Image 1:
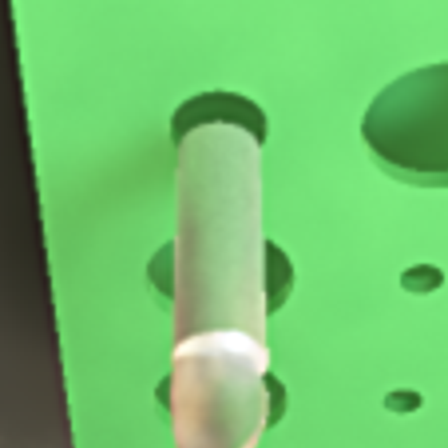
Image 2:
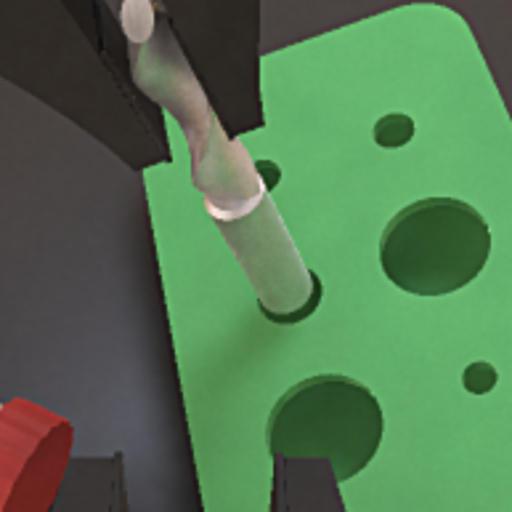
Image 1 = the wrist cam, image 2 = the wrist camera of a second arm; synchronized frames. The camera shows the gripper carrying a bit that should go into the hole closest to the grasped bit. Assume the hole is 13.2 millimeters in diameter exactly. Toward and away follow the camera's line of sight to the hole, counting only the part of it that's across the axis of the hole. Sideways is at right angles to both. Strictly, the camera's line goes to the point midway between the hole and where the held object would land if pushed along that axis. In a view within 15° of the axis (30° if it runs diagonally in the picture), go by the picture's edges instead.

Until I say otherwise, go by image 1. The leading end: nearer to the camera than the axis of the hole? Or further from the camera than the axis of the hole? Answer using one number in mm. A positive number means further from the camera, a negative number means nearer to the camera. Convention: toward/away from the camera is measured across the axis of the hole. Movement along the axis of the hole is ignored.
1
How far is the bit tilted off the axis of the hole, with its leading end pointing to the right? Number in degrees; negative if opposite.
-0.1
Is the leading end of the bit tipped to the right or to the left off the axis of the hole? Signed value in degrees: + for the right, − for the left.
-0.1
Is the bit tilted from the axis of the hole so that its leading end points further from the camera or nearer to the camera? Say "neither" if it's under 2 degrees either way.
neither
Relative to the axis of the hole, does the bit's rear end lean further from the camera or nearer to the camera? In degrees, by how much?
0.0 degrees
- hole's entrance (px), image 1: (218, 128)
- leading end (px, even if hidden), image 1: (218, 147)
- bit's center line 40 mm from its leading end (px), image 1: (219, 396)
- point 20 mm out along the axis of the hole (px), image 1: (218, 238)
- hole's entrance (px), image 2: (289, 294)
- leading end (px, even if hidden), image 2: (287, 291)
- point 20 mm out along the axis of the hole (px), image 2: (261, 243)
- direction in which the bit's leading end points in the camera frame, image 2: [0.32, 0.55, 0.77]
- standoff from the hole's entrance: 3 mm
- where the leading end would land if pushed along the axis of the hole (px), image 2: (290, 298)
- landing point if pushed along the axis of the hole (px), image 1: (218, 133)
